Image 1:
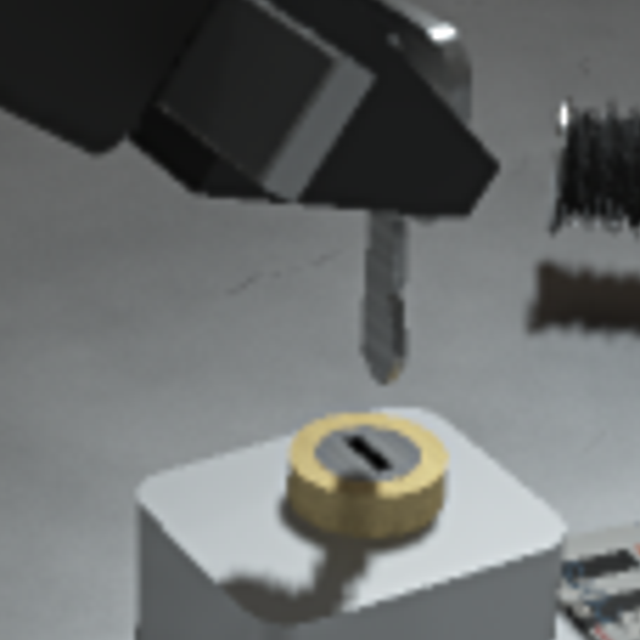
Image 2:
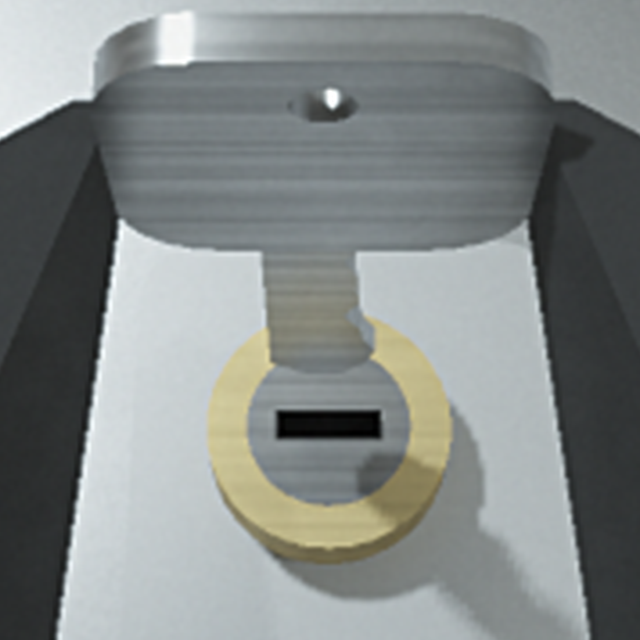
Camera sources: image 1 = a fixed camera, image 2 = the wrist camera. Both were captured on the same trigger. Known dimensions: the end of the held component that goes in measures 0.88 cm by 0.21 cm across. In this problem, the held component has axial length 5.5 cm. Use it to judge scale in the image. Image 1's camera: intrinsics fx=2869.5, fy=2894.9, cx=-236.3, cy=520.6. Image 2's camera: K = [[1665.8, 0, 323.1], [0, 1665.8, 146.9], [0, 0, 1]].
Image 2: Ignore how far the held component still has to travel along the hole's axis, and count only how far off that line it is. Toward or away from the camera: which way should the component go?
Toward the camera
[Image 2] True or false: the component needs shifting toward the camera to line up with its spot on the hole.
True
